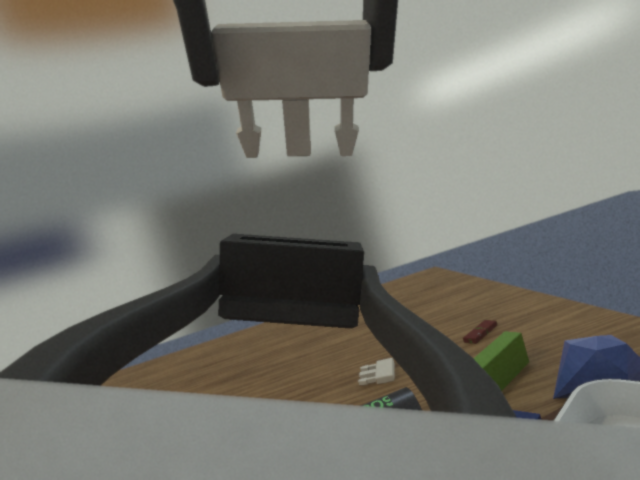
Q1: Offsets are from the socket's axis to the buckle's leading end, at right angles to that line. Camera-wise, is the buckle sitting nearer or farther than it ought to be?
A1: nearer
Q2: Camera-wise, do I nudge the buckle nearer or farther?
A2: farther
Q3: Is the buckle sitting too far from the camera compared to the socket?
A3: No
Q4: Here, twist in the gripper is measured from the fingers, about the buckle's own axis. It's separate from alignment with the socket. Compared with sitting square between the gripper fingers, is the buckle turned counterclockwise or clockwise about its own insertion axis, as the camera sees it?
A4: Clockwise
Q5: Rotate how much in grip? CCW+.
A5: +12°
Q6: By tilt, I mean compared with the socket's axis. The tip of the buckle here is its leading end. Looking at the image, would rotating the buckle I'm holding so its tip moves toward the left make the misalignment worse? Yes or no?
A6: No
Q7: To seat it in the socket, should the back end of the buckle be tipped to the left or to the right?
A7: right
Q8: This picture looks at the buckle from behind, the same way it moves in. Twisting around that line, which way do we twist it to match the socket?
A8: Clockwise.
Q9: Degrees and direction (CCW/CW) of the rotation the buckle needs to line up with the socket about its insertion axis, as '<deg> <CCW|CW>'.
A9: 2 CW
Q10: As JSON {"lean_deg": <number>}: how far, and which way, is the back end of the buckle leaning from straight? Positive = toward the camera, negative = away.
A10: {"lean_deg": 29}
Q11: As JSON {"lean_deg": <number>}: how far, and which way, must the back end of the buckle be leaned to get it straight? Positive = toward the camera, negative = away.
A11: {"lean_deg": -29}
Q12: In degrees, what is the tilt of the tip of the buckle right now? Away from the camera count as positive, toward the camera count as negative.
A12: +29°
